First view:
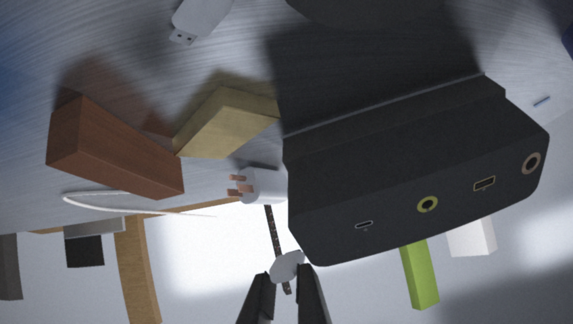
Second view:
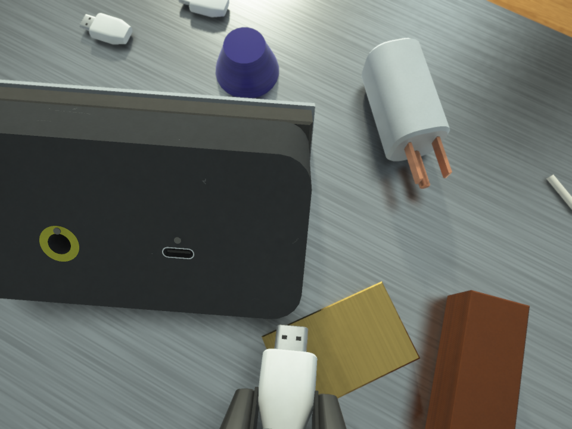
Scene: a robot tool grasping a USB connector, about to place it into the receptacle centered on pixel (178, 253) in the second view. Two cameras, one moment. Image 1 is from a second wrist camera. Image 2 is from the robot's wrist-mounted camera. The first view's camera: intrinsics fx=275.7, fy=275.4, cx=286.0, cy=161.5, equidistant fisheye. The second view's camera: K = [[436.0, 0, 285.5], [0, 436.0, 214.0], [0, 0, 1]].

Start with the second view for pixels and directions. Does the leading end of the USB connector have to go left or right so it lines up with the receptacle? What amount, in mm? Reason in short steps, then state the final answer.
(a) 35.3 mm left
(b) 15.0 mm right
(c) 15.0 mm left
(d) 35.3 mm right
Tip at [292, 326], receptacle at [178, 253]
Gap along the axis ≈ 14.7 mm
Pushed straight in, it lands at [293, 295]
Its miss has a component of 122.5 px right
Scale that way ≈ 3.47 px/mm
Offset = 122.5 / 3.47 = 35.3 mm
So: a

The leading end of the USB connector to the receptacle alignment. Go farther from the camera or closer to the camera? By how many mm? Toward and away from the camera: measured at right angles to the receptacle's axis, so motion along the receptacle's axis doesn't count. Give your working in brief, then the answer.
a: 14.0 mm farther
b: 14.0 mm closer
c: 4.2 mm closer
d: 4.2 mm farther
The second view: tip at [292, 326], receptacle at [178, 253]
The first view: tip at [293, 252], receptacle at [363, 224]
Let g be the gap along the axis, d the offset away from the second view's camera, and s the offset to the right in the second view
s ≈ 35.3 mm
In the second view it looks 3.3 mm out along the axis: 0.52 g + 0.82 d - 0.22 s = 3.3
In the first view it looks 5.3 mm out along the axis: 0.78 g - 0.61 d - 0.1 s = 5.3
Solving: g = 14.6 mm, d = 4.2 mm
So: c

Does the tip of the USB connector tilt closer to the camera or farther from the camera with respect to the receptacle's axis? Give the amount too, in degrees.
closer, 34°

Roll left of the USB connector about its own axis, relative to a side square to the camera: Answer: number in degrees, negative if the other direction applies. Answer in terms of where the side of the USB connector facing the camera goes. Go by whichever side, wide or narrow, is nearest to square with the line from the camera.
1
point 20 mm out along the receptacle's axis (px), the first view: [371, 257]
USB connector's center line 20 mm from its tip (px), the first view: [284, 271]
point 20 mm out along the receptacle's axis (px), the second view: [156, 291]
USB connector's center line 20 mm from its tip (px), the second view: [285, 408]
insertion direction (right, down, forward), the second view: [0.03, -0.38, 0.92]
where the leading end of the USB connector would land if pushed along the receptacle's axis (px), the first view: [292, 228]
